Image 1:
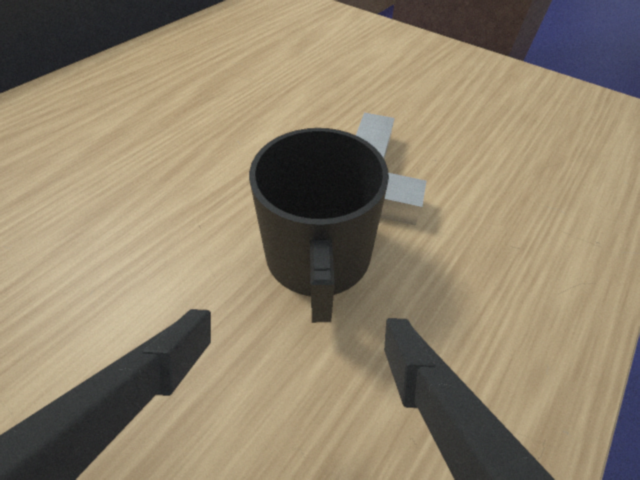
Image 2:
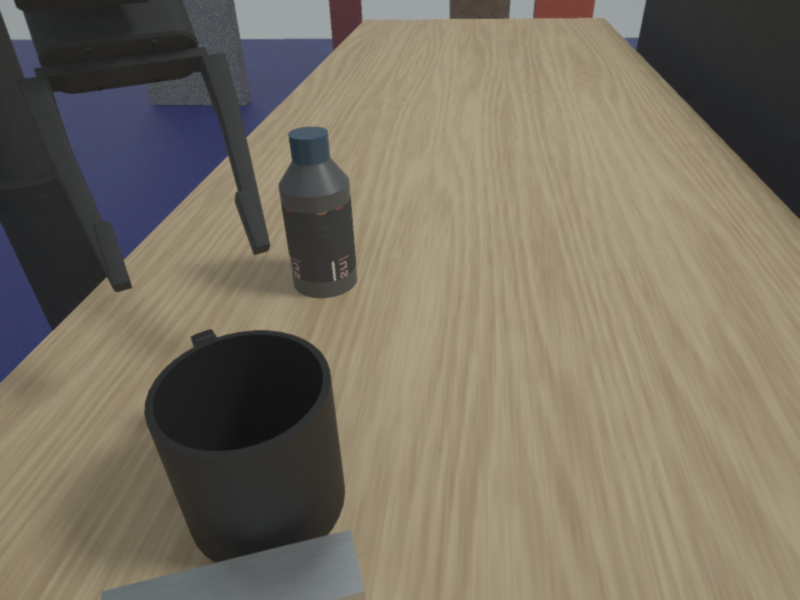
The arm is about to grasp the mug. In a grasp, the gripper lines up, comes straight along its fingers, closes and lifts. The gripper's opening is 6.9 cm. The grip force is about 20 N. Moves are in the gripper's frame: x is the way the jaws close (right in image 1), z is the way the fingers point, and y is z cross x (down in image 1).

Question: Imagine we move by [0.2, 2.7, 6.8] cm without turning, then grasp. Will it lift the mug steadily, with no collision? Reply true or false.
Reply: false

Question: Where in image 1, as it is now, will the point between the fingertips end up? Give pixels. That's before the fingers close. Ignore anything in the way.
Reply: [308, 328]

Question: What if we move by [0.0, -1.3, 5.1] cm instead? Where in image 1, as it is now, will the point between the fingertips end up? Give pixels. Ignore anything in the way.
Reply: [306, 269]

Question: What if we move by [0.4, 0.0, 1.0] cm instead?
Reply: [309, 322]

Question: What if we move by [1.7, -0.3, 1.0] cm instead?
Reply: [340, 315]

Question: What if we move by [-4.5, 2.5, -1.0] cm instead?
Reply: [174, 398]
